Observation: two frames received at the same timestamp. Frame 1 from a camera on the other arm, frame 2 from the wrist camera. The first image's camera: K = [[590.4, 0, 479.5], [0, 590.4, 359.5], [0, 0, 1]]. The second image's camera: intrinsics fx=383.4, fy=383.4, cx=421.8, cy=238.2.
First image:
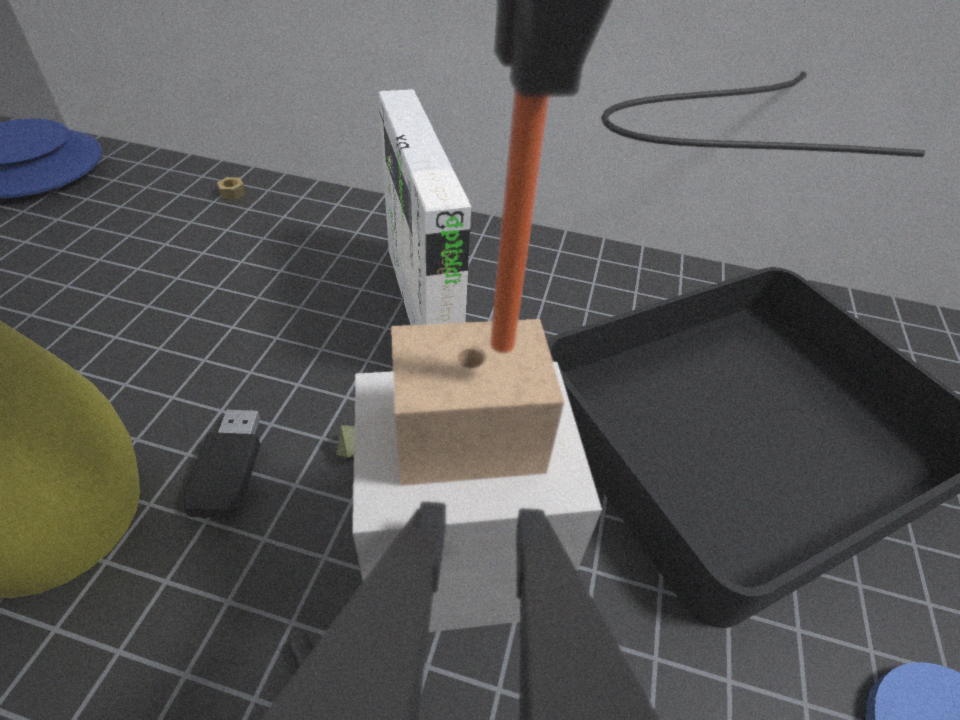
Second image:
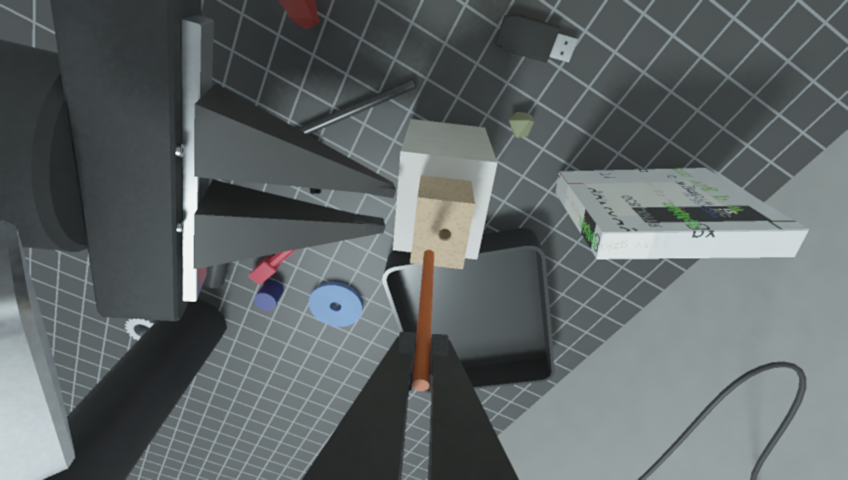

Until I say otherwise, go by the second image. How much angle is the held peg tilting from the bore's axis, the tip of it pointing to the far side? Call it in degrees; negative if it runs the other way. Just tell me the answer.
0

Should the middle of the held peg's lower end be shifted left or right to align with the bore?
right

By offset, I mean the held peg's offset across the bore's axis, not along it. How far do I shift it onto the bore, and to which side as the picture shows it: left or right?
7.0 mm to the right

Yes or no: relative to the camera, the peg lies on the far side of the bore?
Yes

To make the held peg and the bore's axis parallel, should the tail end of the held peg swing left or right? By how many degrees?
0 degrees
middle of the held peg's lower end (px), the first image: (502,344)
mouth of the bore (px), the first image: (470,356)
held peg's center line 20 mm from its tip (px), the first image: (511,265)
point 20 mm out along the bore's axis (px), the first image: (475,286)
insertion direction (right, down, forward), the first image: [-0.06, 0.69, 0.72]
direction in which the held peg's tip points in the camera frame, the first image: [-0.06, 0.69, 0.72]
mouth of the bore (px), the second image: (444,234)
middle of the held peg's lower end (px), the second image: (429,254)
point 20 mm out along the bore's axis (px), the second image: (445,258)
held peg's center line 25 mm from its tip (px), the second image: (426,288)
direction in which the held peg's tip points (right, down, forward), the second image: [0.05, -0.50, 0.86]
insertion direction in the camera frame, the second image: [0.05, -0.50, 0.86]
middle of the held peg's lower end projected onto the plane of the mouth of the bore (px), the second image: (429,242)
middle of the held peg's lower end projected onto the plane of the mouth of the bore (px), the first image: (498,377)
